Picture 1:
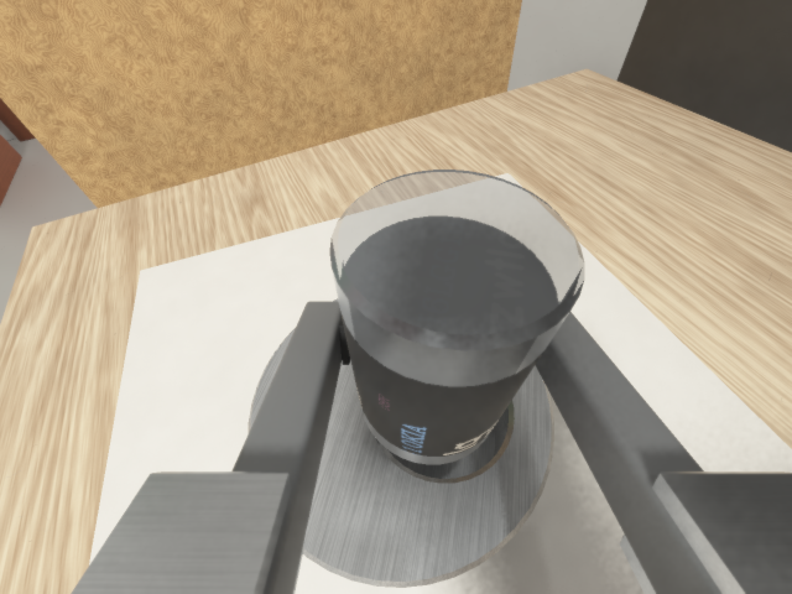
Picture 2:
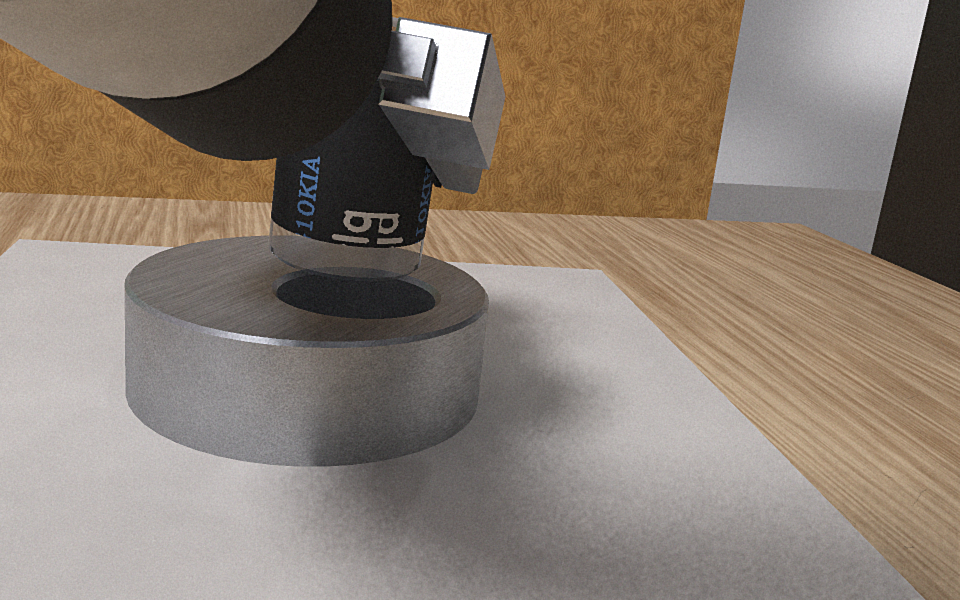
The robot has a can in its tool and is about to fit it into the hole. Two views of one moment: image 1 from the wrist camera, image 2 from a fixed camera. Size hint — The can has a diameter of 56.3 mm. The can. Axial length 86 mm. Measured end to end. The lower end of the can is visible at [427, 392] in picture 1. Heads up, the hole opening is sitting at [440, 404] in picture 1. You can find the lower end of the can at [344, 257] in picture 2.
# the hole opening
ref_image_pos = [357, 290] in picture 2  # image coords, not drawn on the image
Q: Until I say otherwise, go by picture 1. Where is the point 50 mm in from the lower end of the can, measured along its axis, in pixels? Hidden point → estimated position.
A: [439, 325]
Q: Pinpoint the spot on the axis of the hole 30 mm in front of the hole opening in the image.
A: [442, 372]
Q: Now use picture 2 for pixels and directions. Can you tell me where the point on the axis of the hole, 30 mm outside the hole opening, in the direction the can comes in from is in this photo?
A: [362, 212]
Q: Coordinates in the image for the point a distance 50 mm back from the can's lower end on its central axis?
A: [361, 123]
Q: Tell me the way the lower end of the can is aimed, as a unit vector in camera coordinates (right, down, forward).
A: [-0.16, 0.93, 0.32]
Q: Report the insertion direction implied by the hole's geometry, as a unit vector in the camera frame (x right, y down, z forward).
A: [-0.10, 0.95, 0.30]
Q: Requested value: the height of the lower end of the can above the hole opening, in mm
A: 12.2 mm
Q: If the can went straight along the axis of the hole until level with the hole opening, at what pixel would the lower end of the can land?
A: [343, 288]
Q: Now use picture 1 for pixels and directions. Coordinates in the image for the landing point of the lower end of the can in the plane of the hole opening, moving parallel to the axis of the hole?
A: [427, 404]
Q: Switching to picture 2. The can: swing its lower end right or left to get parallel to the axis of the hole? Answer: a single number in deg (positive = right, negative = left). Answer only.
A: 3
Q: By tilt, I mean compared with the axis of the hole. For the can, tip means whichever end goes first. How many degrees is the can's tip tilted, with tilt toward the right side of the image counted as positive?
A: -3°
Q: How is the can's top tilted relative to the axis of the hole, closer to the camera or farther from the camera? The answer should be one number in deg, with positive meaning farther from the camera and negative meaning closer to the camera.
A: -2
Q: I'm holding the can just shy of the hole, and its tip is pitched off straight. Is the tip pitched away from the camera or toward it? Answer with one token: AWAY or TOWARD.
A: AWAY
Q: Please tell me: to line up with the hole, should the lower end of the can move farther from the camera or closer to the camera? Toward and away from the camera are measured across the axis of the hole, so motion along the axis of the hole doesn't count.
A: closer
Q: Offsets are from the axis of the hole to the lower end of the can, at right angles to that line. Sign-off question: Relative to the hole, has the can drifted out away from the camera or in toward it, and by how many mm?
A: Out away from the camera, 1.5 mm
